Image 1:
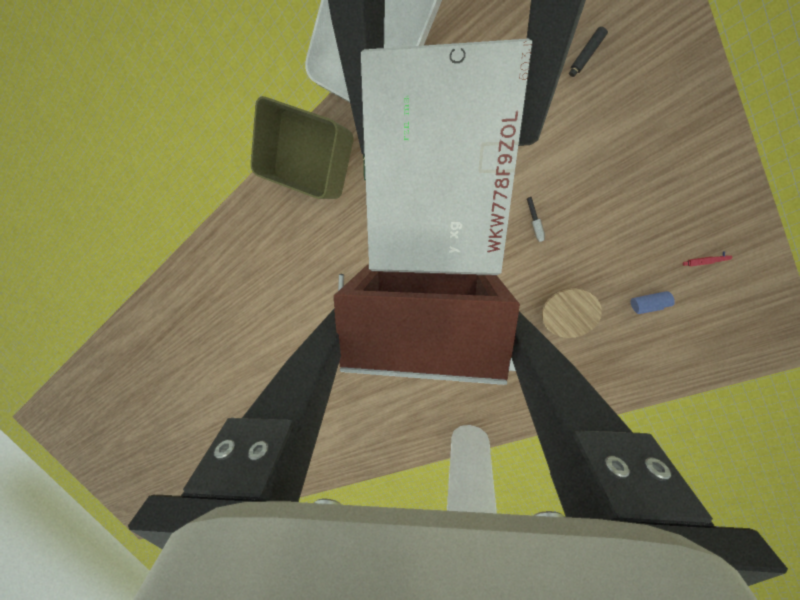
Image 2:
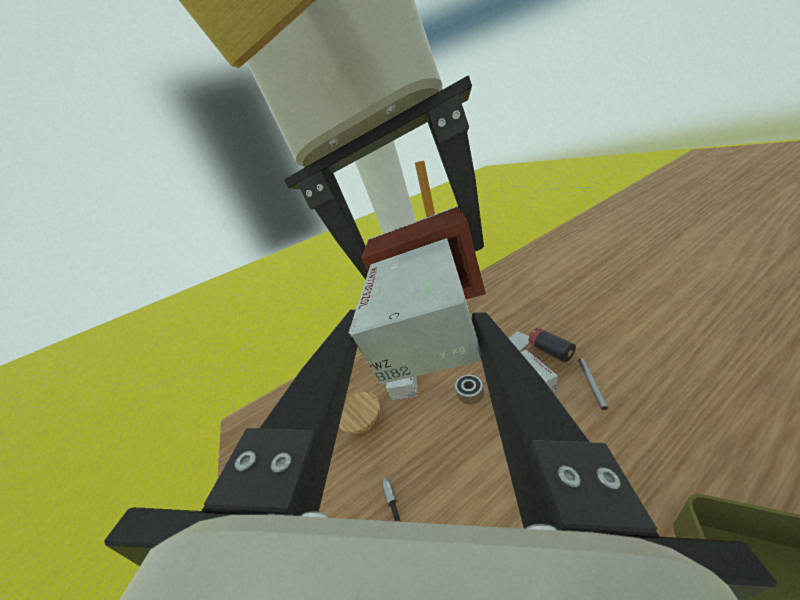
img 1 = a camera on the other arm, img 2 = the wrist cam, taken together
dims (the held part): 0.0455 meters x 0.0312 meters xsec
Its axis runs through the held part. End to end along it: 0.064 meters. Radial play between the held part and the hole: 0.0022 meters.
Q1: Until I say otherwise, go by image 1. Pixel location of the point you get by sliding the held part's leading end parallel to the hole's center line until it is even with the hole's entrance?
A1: (432, 283)
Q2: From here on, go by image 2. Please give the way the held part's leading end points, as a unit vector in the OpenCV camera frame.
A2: [0.05, -0.53, 0.84]
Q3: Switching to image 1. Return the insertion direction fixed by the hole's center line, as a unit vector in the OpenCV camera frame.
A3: [0.00, 0.94, 0.34]
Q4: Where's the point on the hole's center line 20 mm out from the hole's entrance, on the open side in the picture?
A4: (427, 232)
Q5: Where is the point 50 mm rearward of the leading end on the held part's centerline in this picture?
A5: (440, 118)
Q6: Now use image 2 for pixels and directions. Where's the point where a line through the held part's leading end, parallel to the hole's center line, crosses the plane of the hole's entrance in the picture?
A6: (416, 268)
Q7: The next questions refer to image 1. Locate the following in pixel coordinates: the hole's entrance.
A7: (425, 278)
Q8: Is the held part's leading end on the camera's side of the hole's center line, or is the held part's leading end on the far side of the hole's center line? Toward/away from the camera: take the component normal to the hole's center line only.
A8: camera's side
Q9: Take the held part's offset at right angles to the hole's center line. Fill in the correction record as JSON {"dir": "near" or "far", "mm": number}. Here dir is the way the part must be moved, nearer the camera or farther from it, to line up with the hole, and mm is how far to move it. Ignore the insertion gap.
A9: {"dir": "far", "mm": 7.3}
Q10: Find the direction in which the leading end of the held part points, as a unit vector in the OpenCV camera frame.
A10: [0.00, 0.94, 0.34]
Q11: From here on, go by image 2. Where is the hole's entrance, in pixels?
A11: (425, 276)
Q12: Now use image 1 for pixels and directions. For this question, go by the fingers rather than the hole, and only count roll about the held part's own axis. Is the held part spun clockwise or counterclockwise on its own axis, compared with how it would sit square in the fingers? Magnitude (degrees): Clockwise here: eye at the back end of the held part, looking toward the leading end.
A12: counterclockwise, 21°
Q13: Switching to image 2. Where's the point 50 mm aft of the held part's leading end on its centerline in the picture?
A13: (417, 326)
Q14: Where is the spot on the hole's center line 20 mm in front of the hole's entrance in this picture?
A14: (426, 292)
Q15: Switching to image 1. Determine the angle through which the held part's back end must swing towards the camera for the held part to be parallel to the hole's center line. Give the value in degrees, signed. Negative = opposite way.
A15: 0
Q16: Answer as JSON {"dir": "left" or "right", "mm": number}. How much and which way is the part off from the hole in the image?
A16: {"dir": "right", "mm": 3.1}
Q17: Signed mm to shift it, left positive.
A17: 3.1 mm
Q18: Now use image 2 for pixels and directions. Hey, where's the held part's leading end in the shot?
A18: (416, 274)
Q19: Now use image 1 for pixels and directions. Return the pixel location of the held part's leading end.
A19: (433, 263)
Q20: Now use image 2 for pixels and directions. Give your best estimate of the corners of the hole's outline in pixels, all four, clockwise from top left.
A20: (377, 264), (456, 237), (471, 288), (398, 309)
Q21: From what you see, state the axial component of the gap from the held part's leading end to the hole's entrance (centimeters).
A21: 0.84 cm
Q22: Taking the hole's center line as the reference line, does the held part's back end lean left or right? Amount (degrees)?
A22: 0°
